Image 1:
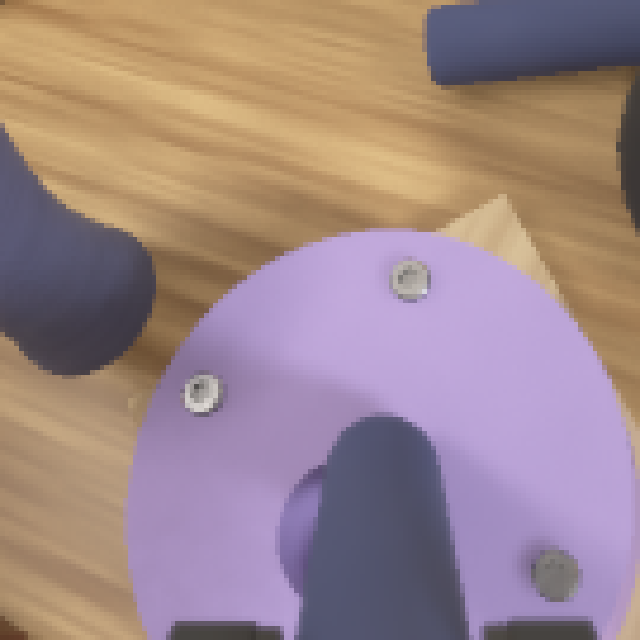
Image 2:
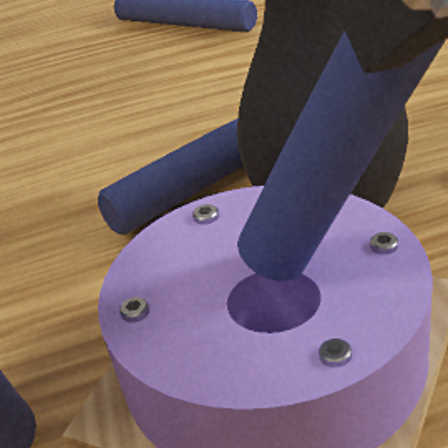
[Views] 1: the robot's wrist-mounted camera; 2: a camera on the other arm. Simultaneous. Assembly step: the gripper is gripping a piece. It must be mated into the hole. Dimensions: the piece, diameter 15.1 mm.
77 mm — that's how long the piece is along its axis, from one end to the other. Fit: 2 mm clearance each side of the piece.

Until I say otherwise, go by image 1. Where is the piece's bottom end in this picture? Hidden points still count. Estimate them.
[382, 471]
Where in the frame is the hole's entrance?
[346, 533]
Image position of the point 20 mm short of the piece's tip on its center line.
[382, 521]
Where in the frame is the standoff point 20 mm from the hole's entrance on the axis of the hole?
[300, 515]
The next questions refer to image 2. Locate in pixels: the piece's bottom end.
[270, 256]
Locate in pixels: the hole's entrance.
[273, 299]
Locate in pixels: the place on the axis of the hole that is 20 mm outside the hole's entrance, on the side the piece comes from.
[263, 218]
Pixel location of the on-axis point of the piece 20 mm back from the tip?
[306, 189]
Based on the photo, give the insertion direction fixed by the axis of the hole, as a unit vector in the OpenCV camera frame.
[-0.01, 0.79, 0.61]
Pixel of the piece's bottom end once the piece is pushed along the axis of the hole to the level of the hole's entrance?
[271, 270]
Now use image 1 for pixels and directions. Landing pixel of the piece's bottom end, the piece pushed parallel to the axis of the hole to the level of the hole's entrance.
[390, 475]
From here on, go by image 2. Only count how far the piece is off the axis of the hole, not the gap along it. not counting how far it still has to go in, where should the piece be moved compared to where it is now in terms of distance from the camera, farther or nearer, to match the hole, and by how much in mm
nearer, 9.2 mm
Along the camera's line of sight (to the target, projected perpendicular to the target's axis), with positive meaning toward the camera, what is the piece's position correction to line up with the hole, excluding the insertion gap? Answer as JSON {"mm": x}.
{"mm": 9.2}
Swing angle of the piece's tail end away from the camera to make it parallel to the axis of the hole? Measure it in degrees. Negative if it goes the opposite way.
+12
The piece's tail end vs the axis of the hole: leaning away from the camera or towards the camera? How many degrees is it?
12 deg towards
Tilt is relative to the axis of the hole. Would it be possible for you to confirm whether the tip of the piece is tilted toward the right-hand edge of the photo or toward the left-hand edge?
It is tilted toward the left-hand edge.
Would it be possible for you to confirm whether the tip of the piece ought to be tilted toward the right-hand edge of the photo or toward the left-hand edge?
It ought to be tilted toward the right-hand edge.
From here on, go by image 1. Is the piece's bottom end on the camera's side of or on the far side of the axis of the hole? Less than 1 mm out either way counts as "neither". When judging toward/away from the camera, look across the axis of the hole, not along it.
Camera's side
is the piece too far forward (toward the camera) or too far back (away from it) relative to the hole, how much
too far forward, 2.3 mm
